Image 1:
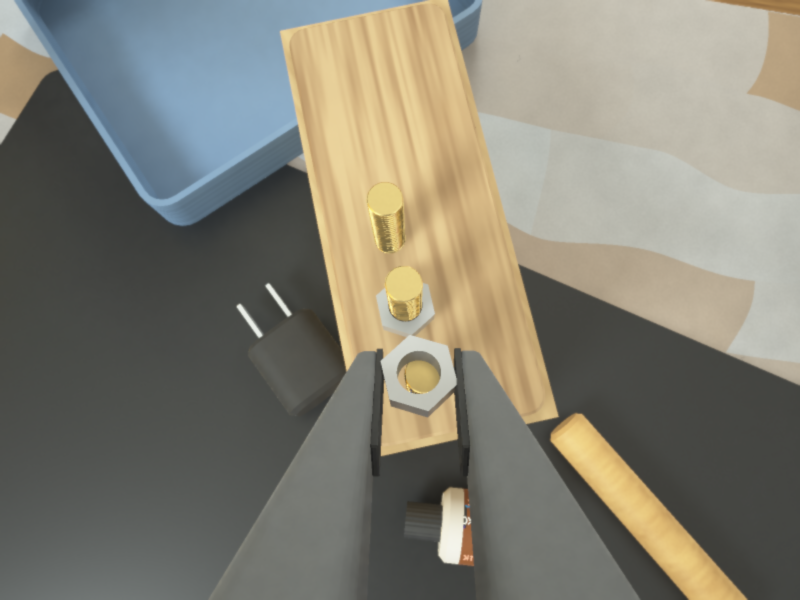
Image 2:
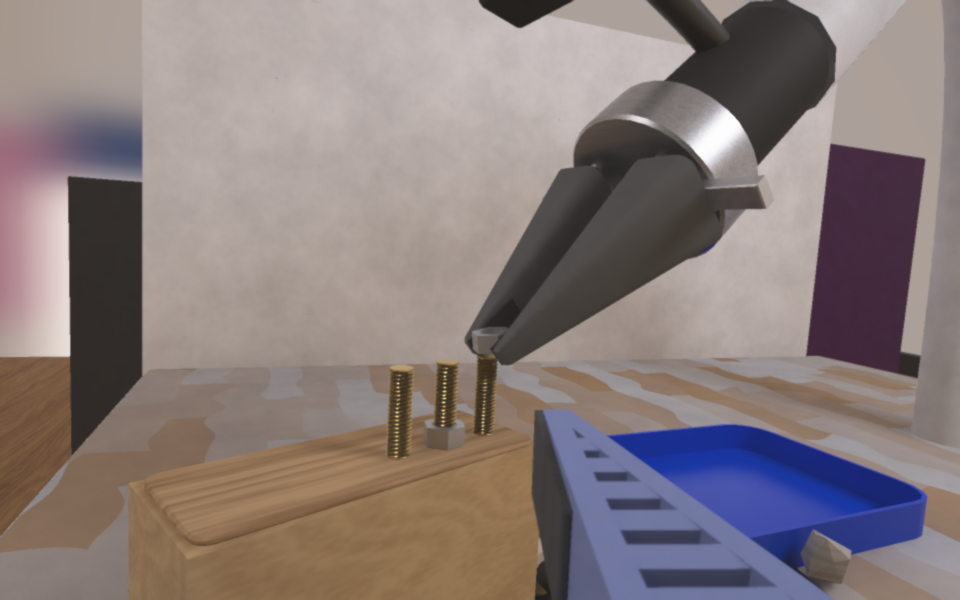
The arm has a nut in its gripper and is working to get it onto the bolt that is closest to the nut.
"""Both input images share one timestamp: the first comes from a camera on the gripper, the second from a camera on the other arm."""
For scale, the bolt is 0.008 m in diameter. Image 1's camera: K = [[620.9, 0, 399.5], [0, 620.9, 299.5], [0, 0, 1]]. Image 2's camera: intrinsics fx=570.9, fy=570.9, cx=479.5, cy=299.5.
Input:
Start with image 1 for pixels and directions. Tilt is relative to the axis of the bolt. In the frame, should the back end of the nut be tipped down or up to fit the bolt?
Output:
down

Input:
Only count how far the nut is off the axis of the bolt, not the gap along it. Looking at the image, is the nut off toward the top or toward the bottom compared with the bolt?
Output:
It's off toward the bottom of the image.

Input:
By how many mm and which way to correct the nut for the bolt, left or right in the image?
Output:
1.1 mm right

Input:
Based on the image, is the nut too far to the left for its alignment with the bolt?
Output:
Yes

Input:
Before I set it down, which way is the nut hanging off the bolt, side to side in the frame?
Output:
Left
